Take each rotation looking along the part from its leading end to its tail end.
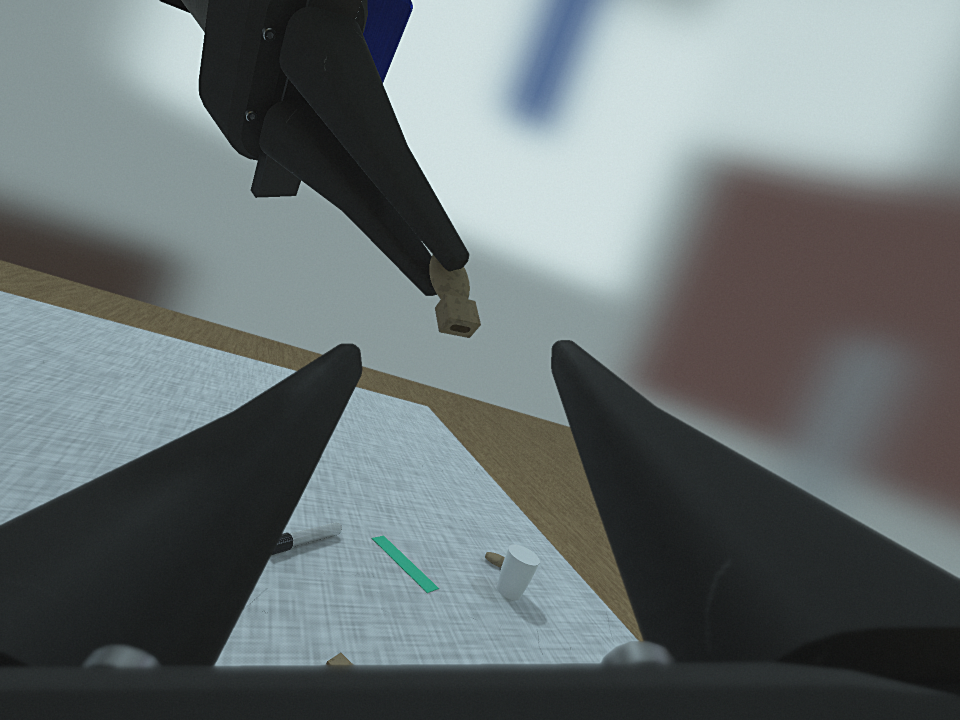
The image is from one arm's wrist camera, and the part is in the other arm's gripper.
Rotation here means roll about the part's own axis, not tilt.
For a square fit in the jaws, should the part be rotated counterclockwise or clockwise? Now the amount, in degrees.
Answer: 2 deg clockwise
